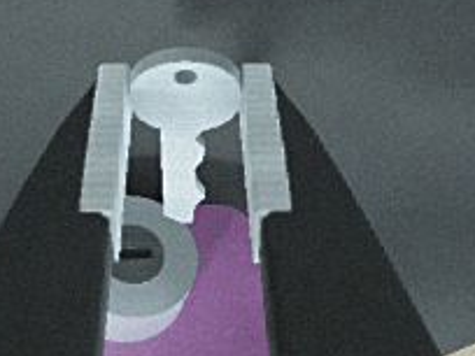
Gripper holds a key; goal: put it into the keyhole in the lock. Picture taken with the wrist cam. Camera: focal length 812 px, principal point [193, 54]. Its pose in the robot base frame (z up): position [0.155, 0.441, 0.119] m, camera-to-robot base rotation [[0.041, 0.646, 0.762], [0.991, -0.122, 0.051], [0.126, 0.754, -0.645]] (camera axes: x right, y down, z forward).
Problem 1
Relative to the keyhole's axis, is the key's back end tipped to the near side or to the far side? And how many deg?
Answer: 4.7° to the near side

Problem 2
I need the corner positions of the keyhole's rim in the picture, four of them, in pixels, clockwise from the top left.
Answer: [111, 248], [152, 248], [153, 258], [112, 259]

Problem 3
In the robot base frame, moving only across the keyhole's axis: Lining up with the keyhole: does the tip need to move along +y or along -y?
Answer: -y

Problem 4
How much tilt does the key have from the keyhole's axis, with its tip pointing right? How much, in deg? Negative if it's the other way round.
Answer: 10.9

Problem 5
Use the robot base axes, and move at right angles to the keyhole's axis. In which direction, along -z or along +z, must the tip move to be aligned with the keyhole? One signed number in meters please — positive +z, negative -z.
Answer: -0.0021

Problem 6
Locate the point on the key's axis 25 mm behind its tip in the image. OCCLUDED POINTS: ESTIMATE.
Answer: [185, 149]

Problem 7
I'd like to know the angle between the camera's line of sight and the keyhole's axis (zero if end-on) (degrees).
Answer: 29.1

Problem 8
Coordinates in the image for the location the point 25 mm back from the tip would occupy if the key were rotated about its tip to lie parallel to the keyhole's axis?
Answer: [213, 148]

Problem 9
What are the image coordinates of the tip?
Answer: [185, 217]

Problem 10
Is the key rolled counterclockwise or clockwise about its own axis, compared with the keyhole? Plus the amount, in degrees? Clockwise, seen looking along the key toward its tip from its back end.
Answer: 6.7° clockwise

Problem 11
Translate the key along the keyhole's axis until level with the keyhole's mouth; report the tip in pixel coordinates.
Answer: [167, 261]

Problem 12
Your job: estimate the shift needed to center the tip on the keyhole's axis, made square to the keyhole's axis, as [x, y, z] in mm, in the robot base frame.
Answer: [-2.0, -7.7, -2.1]

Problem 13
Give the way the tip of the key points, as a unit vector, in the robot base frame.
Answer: [1.00, -0.05, 0.00]

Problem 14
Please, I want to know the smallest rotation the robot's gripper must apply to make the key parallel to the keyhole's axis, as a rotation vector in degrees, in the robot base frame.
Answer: [0, 0, -12]

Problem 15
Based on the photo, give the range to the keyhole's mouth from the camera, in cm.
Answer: 18.8 cm

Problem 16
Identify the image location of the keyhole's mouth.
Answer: [132, 253]
